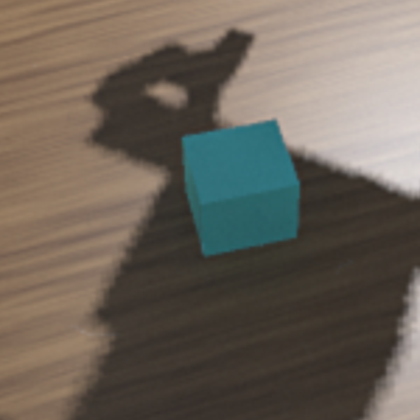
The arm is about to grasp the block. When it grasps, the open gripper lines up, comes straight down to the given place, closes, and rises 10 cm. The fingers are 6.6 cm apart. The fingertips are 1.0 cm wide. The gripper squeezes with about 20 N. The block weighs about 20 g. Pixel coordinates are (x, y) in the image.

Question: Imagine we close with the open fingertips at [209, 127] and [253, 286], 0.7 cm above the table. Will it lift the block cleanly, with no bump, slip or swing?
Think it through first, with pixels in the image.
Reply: Way in: clear.
The fingers overlap it by 2.0 cm from their tips.
Width at the pads: 2.6 cm
Once gripped, the pads press on it head-on.
Weight: about 20 g
Center of mass: [240, 187], 0.3 cm horizontally from the middle of where it's gripped
The pads can hold that.
Answer: Yes.
